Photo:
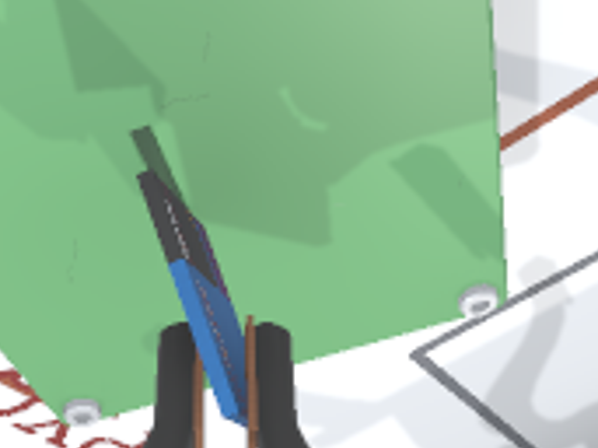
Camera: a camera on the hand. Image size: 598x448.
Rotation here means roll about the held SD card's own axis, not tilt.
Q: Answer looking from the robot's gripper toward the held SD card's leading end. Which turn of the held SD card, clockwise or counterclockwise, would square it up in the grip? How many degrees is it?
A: clockwise, 15 degrees
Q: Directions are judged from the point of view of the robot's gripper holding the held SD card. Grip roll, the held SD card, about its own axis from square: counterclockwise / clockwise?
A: counterclockwise
